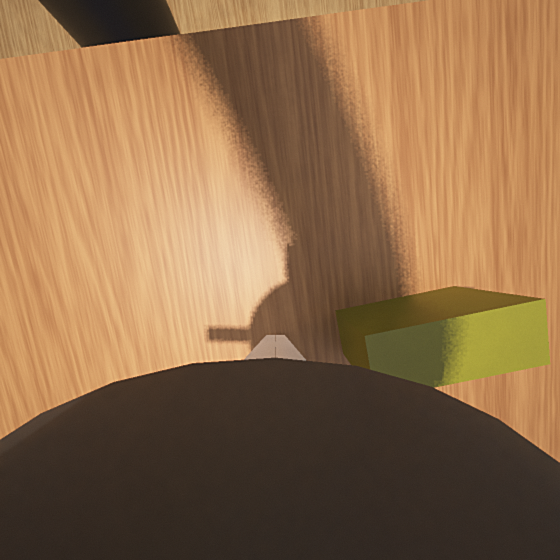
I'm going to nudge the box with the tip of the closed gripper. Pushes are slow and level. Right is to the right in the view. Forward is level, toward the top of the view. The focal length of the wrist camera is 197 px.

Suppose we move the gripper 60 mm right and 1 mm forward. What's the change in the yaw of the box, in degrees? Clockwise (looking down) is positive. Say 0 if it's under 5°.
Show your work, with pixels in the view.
The push goes from (275, 340) to (372, 337).
In the view, it goes mostly right.
The center of mass is at (422, 332).
The push's line passes through the center of mass.
Pushing right, through the center of mass, slides it with almost no turn.
Answer: 0
